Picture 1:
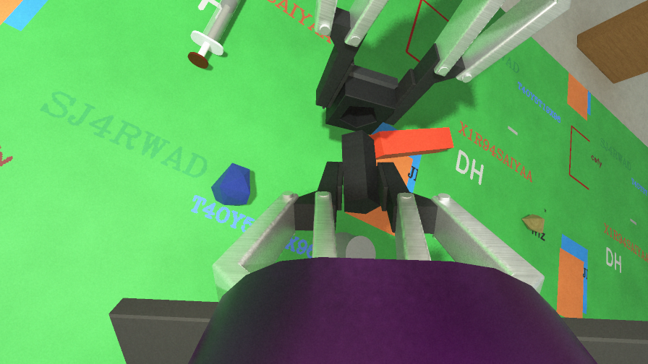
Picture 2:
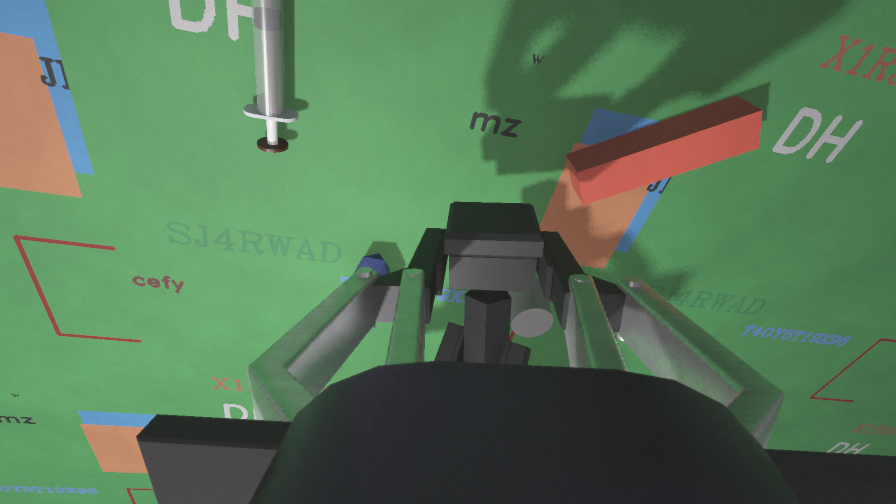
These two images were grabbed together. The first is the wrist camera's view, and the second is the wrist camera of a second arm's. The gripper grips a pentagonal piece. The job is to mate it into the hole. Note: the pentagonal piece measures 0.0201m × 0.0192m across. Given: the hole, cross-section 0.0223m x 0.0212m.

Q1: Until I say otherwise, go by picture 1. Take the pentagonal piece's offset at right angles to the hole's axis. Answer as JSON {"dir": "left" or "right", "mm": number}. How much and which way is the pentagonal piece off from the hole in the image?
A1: {"dir": "left", "mm": 2}
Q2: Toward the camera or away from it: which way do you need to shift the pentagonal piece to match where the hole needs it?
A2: Toward
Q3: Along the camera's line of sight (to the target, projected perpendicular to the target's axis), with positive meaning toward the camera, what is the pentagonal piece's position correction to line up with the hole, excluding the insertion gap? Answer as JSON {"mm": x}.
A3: {"mm": 4}
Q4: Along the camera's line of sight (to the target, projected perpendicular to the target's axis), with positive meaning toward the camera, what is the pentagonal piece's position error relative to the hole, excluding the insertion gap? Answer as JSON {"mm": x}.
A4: {"mm": -4}
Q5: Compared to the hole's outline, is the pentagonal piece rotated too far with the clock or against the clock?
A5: against
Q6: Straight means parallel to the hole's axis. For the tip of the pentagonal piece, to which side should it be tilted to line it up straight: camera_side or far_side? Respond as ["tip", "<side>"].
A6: ["tip", "camera_side"]
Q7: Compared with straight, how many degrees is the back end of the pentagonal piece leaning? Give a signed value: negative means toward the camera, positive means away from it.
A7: -5°
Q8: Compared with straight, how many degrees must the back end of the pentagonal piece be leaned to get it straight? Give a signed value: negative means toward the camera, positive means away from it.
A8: +5°
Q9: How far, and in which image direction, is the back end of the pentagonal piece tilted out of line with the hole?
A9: 3° to the right
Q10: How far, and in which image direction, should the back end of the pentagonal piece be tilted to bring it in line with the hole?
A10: 3° to the left
